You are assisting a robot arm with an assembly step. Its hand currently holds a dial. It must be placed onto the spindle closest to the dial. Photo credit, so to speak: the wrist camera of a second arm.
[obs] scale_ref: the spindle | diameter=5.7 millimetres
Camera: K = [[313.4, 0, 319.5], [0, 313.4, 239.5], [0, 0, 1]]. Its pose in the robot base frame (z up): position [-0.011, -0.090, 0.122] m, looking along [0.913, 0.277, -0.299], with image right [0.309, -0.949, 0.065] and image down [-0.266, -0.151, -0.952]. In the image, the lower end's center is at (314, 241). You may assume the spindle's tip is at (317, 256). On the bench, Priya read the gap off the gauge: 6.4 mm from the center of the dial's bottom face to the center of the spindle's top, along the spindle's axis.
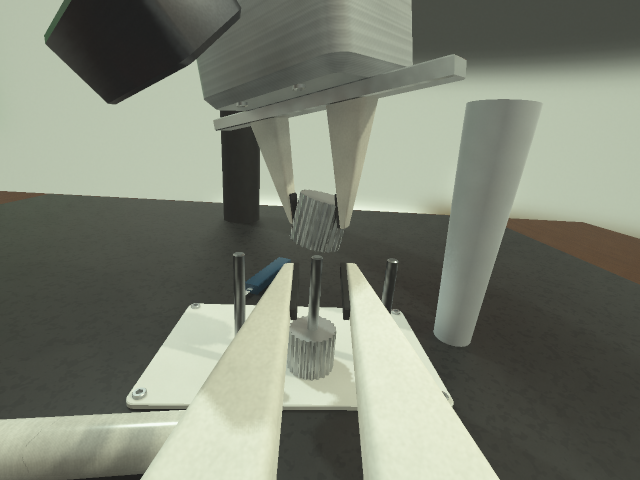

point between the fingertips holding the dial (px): (317, 225)
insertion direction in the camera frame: [-0.06, 0.95, 0.30]
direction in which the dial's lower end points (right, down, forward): [-0.25, 0.91, 0.32]
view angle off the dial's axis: 71 degrees
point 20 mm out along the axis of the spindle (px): (319, 217)
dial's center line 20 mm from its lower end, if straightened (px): (316, 202)
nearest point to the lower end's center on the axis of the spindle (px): (318, 244)
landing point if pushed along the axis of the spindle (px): (313, 253)

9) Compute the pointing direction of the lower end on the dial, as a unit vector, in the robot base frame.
[-0.03, 0.19, -0.98]

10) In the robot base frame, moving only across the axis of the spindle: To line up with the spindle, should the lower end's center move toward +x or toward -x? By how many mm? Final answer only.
-x, 3 mm

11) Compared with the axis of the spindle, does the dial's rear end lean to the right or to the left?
right

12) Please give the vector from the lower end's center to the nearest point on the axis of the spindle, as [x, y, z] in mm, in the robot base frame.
[-3.2, -3.0, 0.0]

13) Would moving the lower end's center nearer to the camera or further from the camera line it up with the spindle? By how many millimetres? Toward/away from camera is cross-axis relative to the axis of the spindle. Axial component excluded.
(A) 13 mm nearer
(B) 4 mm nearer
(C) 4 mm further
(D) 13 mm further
B

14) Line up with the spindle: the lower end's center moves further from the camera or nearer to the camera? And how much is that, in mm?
nearer, 4 mm

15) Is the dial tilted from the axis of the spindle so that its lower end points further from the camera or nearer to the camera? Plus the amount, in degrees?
further, 2 degrees
